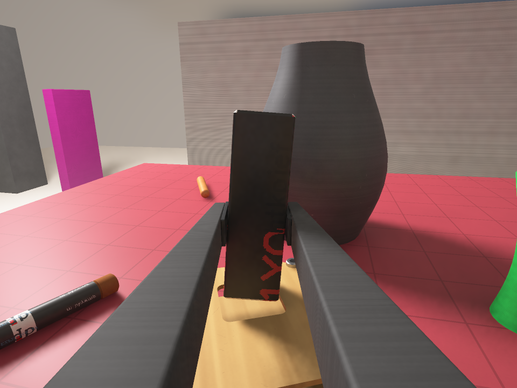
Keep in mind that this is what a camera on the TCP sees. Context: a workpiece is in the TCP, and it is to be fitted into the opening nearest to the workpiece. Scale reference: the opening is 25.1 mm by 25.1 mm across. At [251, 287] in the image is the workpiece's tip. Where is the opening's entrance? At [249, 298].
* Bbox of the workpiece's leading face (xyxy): [225, 275, 276, 301]
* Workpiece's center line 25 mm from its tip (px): [255, 230]
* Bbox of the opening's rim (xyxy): [216, 278, 288, 323]
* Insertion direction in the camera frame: [0.01, 0.96, 0.29]
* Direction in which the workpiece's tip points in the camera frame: [-0.07, 0.98, 0.19]
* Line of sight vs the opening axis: 54.8 degrees
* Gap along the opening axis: 4 mm
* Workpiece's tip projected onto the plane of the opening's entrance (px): [251, 295]
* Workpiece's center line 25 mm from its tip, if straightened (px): [250, 232]

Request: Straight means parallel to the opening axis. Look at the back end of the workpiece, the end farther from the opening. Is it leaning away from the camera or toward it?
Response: Away

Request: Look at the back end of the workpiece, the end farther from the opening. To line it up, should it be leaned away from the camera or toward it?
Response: Toward it

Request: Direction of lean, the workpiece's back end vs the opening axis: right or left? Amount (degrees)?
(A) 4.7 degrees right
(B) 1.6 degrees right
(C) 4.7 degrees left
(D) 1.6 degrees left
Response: A

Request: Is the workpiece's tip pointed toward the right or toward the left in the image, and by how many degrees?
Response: Toward the left, 4.7°

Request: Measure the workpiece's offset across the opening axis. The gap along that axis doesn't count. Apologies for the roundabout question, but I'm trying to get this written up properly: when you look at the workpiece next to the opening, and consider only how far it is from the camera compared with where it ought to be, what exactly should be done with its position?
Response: Move it closer to the camera

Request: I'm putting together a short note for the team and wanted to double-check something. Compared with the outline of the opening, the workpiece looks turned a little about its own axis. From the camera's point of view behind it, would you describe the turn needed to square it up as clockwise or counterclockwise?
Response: Counterclockwise
